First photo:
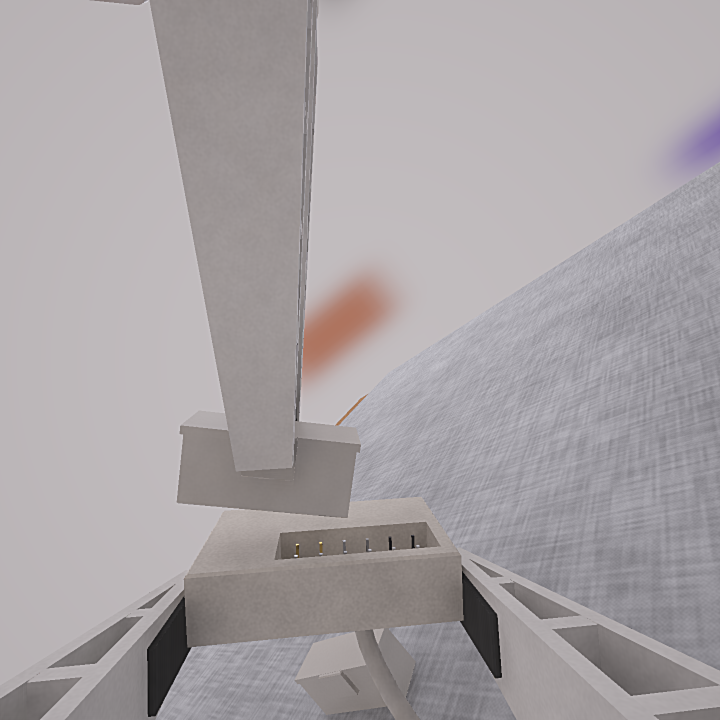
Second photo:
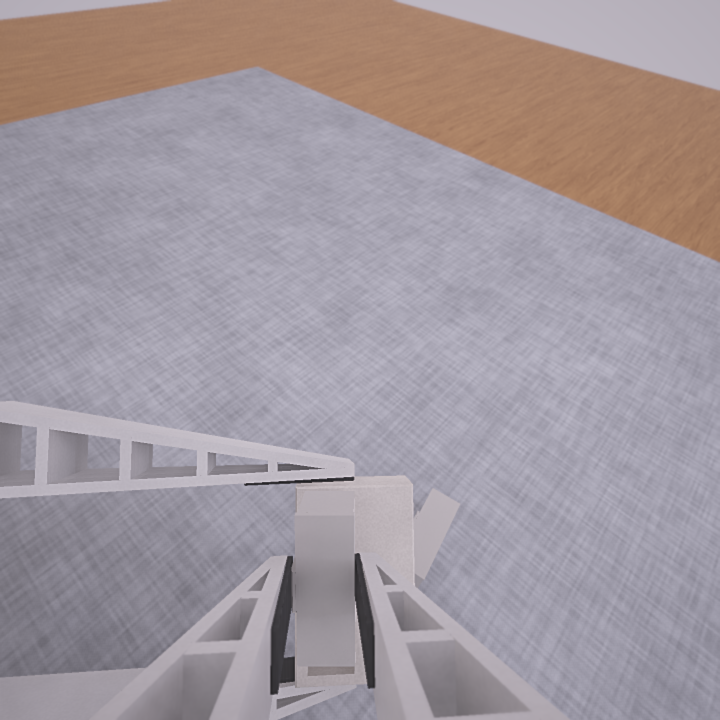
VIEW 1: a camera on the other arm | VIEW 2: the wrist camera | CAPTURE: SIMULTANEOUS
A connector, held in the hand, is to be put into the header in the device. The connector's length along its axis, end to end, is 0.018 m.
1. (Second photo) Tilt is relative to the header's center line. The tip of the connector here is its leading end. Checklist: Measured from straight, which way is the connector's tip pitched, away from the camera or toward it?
The tip is pitched 10° toward the camera.
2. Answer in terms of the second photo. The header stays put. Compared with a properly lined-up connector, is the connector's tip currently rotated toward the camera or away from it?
The tip is rotated 10° toward the camera.
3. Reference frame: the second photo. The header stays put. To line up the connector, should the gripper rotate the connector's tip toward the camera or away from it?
Rotate the tip 10° away from the camera.
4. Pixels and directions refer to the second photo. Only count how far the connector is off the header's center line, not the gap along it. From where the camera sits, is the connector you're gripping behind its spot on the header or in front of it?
In front
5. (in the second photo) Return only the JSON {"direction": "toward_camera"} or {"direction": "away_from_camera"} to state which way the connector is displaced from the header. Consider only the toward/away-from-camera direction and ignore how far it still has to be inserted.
{"direction": "toward_camera"}
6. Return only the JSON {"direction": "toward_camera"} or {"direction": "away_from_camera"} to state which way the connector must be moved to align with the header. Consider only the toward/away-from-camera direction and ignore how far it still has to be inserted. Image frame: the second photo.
{"direction": "away_from_camera"}
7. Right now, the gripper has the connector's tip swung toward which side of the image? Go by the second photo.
Right
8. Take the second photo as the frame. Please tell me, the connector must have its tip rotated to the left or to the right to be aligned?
To the left.
